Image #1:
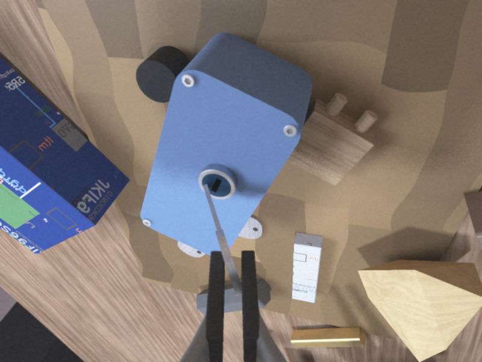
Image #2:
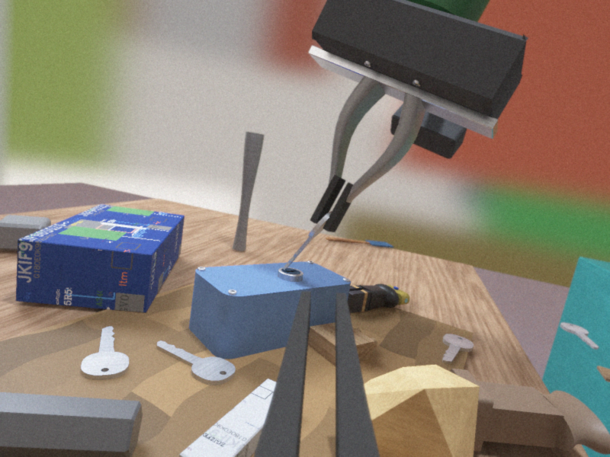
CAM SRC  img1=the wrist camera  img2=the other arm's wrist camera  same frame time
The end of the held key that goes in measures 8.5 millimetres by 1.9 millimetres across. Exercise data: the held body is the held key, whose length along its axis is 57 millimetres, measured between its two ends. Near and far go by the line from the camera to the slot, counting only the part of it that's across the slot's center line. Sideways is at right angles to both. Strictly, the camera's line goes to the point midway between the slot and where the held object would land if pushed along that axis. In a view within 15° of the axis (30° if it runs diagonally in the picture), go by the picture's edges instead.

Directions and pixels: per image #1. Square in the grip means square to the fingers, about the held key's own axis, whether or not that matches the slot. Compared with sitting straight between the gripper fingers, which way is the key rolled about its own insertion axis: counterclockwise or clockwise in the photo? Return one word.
counterclockwise

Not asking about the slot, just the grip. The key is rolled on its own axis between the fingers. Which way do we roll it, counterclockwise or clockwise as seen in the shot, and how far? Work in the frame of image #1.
Clockwise, 11°

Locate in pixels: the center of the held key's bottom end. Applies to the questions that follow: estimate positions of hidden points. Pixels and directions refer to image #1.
(205, 187)

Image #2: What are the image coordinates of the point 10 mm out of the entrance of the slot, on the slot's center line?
(293, 258)

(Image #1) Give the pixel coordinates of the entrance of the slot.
(216, 185)

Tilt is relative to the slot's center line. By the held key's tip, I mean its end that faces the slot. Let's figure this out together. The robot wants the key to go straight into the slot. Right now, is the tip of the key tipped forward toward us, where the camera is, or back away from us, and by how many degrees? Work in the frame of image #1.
Back away from us, 16 degrees.

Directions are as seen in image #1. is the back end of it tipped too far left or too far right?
right

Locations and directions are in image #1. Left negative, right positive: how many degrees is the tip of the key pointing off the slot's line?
-27°

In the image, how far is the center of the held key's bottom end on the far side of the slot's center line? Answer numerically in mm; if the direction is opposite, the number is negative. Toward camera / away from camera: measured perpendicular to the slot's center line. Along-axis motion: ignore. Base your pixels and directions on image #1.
3.6

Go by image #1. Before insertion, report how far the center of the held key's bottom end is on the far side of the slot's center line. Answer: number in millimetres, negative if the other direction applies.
3.6

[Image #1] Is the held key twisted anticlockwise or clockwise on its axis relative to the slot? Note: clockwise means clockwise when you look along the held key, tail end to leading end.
Anticlockwise

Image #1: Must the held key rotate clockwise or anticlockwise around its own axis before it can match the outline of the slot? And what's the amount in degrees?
32° clockwise

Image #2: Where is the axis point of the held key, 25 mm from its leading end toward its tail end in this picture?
(304, 245)

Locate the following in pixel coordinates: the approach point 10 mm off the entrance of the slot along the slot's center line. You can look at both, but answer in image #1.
(209, 200)

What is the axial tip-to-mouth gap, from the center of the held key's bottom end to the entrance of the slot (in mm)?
0.7

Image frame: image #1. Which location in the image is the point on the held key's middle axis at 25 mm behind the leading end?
(217, 224)

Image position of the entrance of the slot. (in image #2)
(291, 271)

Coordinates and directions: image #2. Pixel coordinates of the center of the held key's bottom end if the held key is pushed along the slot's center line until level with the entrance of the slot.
(283, 269)

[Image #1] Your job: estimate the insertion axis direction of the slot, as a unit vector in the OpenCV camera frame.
[0.26, -0.64, 0.72]

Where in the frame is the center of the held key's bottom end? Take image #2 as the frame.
(284, 268)

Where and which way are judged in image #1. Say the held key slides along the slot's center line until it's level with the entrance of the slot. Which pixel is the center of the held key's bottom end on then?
(206, 186)
